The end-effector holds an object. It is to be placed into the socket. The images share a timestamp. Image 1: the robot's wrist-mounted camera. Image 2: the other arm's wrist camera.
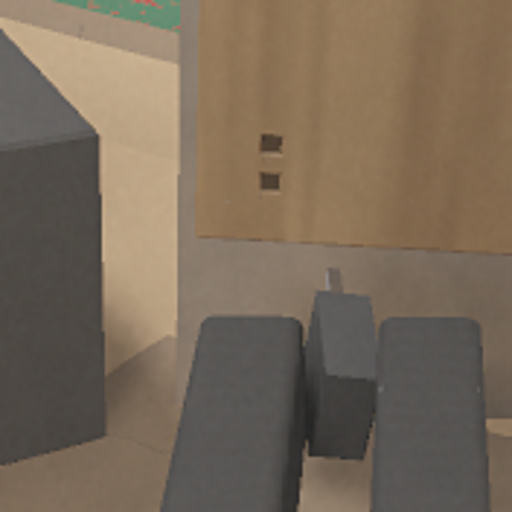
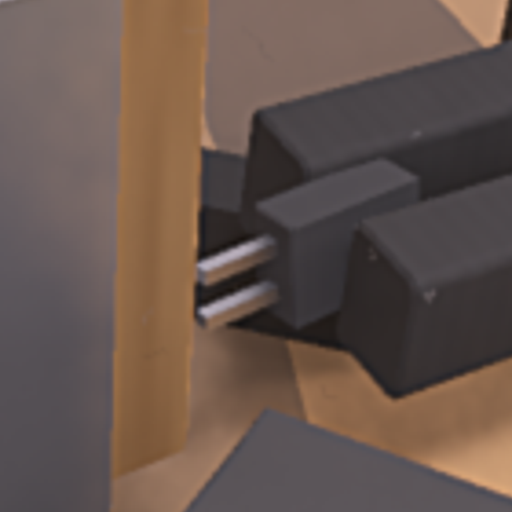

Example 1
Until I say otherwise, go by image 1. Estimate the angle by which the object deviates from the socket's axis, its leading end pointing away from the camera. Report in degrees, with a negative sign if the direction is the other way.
0
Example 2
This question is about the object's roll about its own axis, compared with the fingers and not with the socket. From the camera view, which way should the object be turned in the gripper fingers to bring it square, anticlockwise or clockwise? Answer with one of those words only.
anticlockwise
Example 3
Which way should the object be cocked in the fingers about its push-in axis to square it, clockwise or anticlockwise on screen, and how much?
anticlockwise, 12°
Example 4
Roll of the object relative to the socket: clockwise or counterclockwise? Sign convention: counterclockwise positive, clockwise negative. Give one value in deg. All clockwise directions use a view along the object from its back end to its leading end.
-6
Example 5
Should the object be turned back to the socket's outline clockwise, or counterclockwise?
counterclockwise
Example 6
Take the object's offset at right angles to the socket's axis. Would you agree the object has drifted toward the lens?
No
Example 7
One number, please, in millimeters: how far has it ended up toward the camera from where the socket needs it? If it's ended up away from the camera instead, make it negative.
-10.4 mm
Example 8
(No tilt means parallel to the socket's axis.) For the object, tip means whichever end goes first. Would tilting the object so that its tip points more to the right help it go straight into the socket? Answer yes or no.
yes
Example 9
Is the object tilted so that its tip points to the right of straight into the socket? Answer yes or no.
no
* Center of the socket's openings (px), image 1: (270, 164)
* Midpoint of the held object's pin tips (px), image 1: (328, 292)
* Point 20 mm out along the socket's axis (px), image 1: (266, 250)
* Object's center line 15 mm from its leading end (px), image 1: (338, 365)
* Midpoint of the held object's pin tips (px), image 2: (201, 298)
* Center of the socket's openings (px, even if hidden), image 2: (140, 291)
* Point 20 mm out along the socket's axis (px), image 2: (328, 224)
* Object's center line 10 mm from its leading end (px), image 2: (284, 262)
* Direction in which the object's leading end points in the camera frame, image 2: [-0.76, 0.32, -0.57]
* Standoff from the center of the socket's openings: 11.7 mm
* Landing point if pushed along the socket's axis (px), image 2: (93, 337)
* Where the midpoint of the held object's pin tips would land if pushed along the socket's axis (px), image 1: (328, 242)
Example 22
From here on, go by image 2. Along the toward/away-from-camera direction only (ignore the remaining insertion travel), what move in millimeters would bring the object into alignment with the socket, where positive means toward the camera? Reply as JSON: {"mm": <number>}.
{"mm": 12.4}
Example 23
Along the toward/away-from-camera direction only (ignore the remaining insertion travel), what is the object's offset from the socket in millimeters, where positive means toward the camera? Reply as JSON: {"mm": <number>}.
{"mm": -12.4}
